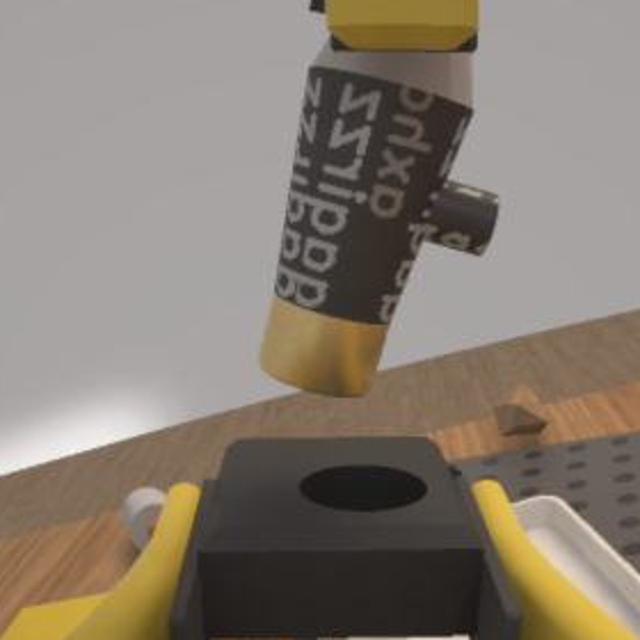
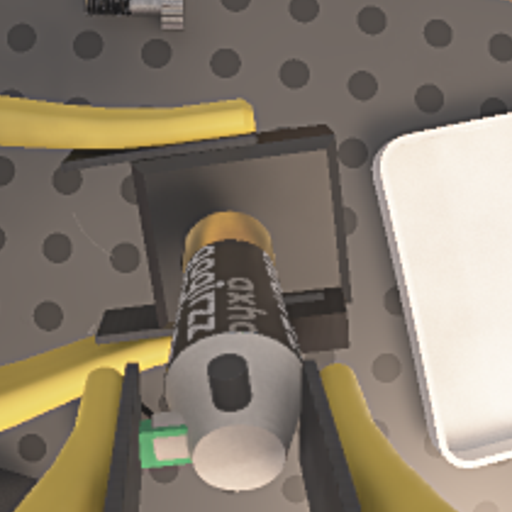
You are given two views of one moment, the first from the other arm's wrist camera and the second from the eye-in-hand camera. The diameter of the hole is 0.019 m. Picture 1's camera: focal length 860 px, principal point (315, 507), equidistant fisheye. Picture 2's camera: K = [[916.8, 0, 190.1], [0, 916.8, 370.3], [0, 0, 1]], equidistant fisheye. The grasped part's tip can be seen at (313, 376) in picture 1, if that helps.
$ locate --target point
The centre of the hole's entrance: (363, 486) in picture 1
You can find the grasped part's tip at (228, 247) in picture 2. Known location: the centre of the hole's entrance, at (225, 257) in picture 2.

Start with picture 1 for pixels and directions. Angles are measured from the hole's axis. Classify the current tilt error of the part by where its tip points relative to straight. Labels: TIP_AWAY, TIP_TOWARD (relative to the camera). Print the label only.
TIP_AWAY

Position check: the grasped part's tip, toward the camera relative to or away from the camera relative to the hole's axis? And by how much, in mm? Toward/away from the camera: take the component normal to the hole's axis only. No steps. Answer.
Away, 0.7 mm

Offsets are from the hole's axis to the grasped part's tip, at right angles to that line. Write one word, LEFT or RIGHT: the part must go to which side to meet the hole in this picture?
RIGHT

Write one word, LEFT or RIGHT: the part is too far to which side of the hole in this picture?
LEFT

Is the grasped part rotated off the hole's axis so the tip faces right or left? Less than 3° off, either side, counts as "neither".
Left
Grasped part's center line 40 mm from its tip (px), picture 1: (388, 99)
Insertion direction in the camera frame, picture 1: [0.01, 0.92, 0.38]
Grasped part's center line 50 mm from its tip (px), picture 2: (237, 426)
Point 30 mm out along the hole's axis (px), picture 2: (231, 307)
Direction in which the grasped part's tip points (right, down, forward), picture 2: [0.01, -0.63, 0.77]
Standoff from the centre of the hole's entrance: 16.4 mm
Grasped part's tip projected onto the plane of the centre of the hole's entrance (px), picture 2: (225, 224)
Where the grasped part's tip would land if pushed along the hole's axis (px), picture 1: (314, 484)
